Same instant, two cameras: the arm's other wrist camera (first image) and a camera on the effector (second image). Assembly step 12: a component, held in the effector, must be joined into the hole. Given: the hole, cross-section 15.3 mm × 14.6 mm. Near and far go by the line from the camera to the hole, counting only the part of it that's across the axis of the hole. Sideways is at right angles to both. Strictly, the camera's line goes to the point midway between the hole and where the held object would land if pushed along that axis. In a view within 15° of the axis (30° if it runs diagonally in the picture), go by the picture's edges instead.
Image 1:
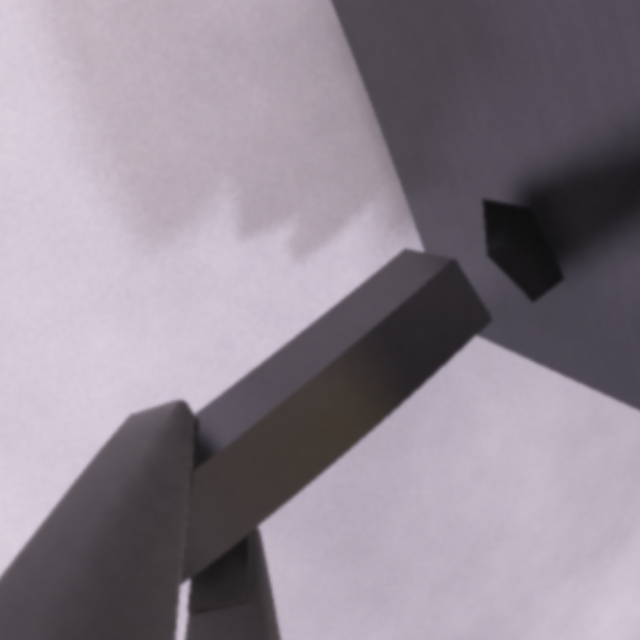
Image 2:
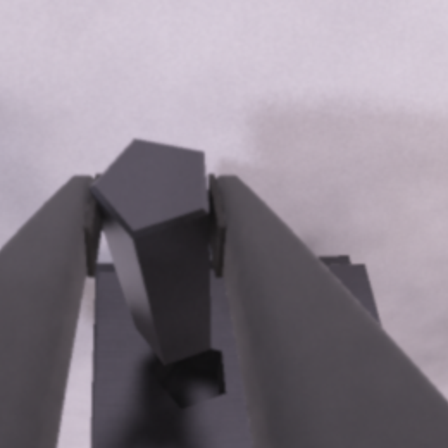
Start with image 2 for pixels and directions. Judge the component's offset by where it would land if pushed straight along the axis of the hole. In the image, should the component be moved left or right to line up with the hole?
Right
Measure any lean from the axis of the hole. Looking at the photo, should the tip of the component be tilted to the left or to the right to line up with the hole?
To the left.
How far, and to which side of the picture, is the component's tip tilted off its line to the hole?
4° to the right
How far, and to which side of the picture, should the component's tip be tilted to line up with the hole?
4° to the left
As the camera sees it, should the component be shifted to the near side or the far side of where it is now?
the near side
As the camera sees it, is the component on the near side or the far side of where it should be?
the far side
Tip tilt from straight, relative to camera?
7° away from the camera.
